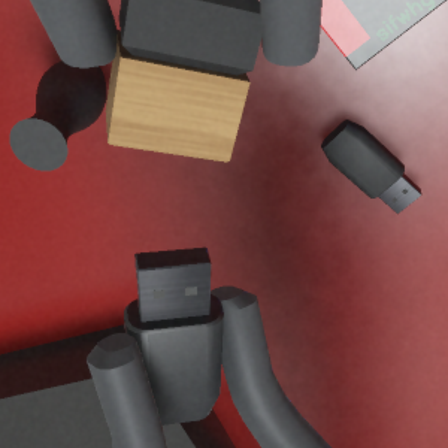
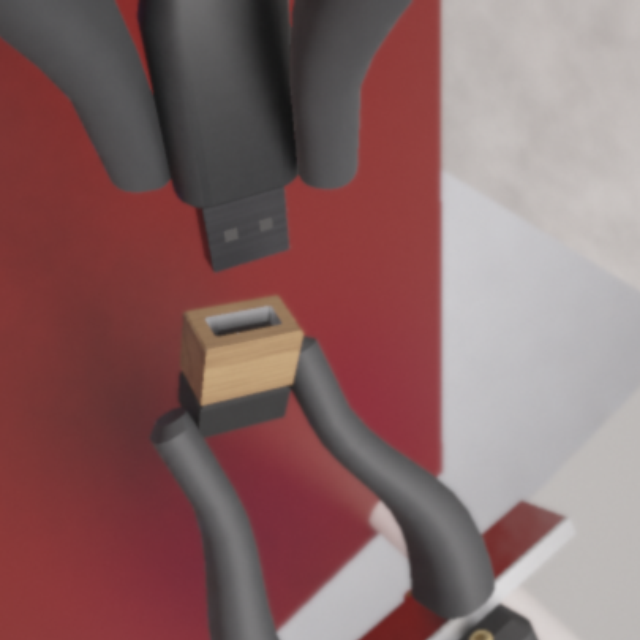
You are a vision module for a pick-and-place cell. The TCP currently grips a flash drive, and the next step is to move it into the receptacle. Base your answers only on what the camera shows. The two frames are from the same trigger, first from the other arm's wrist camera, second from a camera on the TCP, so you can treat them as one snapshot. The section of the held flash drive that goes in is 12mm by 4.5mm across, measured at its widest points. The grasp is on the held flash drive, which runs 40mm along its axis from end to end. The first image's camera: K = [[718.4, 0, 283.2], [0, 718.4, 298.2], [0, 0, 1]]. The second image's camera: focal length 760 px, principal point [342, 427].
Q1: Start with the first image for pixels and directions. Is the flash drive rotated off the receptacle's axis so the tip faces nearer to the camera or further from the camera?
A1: nearer
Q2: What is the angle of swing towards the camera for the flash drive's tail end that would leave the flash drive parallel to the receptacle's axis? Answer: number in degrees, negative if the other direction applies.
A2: 7
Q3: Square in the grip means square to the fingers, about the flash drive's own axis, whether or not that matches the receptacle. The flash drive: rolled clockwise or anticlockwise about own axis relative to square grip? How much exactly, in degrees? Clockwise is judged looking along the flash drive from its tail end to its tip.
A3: 25 deg anticlockwise
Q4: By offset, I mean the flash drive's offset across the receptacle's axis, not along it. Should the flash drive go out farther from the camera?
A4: Yes
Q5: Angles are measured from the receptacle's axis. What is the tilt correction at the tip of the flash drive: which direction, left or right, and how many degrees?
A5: Right, 11°
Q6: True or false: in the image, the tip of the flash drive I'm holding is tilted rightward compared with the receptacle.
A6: False
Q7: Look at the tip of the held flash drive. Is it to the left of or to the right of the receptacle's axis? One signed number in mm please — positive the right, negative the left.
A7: 4.8
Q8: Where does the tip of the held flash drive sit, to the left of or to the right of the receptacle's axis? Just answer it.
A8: right
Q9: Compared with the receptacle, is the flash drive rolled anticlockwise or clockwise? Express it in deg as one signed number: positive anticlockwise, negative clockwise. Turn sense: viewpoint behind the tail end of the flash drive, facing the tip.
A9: -2
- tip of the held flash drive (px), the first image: [172, 257]
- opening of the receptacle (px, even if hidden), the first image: [166, 138]
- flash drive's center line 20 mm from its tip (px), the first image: [174, 341]
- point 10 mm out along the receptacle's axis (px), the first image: [155, 194]
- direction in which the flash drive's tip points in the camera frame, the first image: [0.09, -0.72, -0.69]
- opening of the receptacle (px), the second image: [244, 321]
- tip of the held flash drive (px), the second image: [247, 253]
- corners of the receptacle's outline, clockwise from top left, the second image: [204, 318], [271, 305], [283, 324], [215, 337]
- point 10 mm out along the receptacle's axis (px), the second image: [250, 274]
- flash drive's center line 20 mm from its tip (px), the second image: [229, 125]
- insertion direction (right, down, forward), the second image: [-0.20, 0.65, 0.73]
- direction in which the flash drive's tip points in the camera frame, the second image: [0.02, 0.64, 0.77]
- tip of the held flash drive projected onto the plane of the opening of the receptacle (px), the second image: [235, 345]
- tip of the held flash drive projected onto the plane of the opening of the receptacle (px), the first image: [195, 158]
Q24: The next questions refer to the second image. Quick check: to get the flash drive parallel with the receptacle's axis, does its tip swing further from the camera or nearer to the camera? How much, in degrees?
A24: 2 deg nearer
